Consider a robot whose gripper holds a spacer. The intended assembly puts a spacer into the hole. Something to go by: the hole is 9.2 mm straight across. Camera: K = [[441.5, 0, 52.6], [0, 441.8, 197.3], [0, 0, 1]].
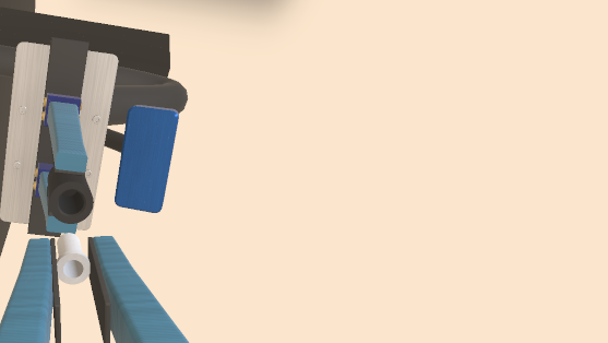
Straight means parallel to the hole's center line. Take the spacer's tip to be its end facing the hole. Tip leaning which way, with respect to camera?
Toward the camera.
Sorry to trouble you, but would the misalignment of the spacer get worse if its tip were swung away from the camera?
No
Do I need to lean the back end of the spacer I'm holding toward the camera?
Yes.
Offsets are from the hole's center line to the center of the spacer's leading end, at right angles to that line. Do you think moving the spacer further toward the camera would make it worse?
No
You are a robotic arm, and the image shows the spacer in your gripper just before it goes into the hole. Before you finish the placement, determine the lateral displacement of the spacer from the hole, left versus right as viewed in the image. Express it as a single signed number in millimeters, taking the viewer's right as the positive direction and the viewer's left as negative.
-4 mm
